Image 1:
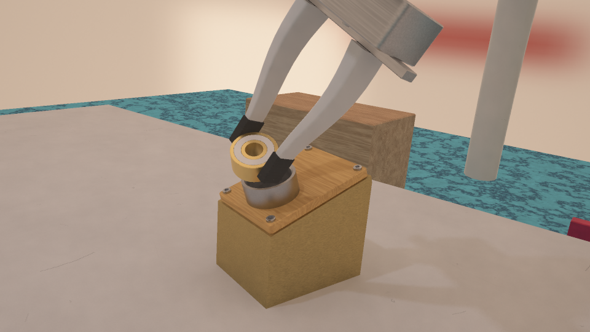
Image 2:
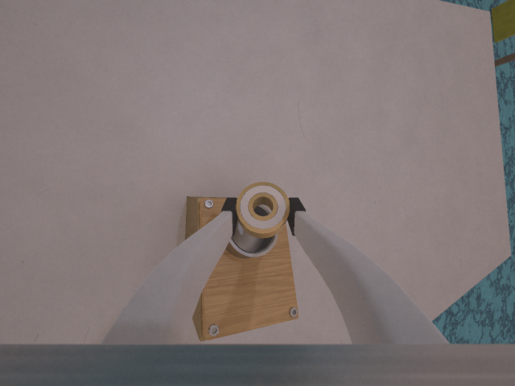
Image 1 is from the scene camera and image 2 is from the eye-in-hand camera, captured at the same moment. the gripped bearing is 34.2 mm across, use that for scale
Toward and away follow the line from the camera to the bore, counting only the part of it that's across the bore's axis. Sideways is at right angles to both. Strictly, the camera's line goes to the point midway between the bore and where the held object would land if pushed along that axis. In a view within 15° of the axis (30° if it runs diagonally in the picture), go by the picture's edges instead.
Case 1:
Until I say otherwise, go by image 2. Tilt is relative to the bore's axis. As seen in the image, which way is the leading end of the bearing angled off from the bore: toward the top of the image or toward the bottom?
bottom

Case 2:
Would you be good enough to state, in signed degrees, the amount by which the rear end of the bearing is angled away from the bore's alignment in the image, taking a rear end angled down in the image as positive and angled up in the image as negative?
-13°

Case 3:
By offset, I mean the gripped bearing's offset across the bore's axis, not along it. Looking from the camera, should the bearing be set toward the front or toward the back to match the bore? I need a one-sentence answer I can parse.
It should be set toward the front.

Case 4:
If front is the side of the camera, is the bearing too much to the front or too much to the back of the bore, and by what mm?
Too much to the back, 4.7 mm.

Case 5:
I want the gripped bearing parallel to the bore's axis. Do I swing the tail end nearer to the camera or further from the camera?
further
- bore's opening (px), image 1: x=268, y=174
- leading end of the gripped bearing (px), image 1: x=255, y=163
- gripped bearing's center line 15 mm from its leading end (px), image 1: x=254, y=150
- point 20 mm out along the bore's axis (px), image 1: x=262, y=151
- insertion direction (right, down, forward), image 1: [0.18, 0.86, 0.47]
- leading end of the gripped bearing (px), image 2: x=262, y=213
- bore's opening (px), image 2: x=253, y=227
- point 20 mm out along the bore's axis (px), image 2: x=265, y=221
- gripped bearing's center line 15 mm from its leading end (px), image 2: x=262, y=206
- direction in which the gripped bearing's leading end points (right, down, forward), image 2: [0.00, 0.37, 0.93]
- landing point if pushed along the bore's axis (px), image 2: x=255, y=217
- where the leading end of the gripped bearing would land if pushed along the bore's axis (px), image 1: x=258, y=178

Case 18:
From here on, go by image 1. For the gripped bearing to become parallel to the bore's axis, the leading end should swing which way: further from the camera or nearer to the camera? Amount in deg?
nearer, 24 degrees

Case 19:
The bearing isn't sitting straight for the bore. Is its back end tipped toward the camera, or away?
Toward
